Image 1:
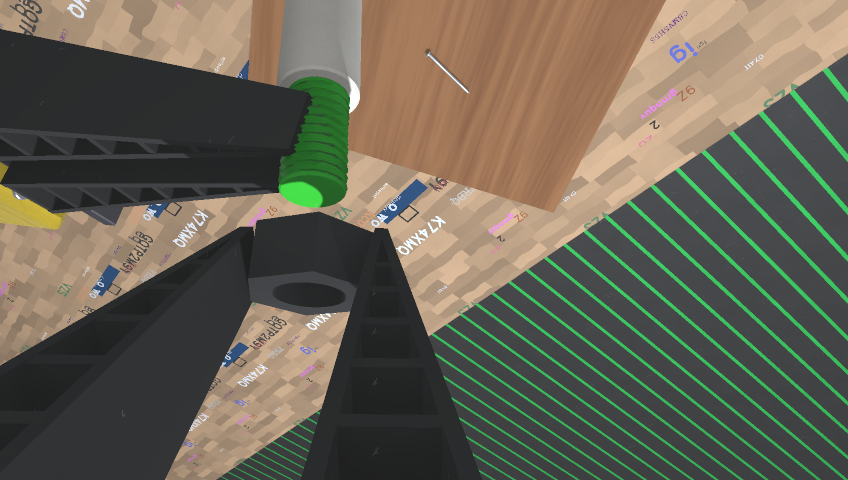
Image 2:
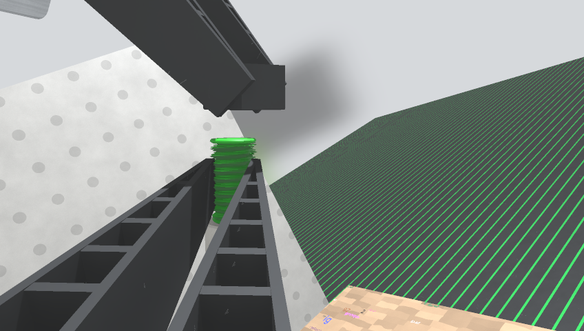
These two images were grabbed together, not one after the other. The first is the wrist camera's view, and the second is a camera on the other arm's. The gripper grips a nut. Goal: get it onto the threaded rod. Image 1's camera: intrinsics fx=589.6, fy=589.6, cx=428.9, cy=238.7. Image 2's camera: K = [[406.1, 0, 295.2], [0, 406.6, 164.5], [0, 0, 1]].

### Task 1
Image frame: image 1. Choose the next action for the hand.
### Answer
Swing the nut's back end 2° to the right, pivoting on its leading end. Shift the nut 1.1 mm to the left and 4.8 mm toward the viewer. Then guide it straight on.
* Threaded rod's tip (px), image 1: x=312, y=192
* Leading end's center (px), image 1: x=314, y=239
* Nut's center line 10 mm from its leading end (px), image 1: x=310, y=280
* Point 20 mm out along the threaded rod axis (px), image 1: x=307, y=272
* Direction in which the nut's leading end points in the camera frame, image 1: [0.01, -0.91, 0.42]
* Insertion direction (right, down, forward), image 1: [-0.04, -0.90, 0.44]
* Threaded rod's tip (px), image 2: x=233, y=138
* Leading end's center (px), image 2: x=246, y=109
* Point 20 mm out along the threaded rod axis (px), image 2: x=231, y=78
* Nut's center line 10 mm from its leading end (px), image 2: x=246, y=78
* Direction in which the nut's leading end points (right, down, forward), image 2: [0.00, 0.99, 0.16]
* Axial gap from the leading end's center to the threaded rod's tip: 9.8 mm
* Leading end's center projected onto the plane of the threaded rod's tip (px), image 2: x=247, y=138
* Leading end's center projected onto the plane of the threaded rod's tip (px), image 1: x=316, y=202

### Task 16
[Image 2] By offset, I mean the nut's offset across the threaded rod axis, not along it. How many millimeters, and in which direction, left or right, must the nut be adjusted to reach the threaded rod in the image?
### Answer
4.6 mm, left

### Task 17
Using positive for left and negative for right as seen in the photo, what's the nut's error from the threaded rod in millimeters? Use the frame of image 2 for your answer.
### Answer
-4.6 mm

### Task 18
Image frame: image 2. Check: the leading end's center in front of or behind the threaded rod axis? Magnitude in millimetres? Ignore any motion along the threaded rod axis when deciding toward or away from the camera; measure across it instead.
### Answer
1.8 mm in front

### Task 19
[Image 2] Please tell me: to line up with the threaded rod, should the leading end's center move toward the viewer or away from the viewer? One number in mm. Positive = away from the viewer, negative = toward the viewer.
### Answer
1.8
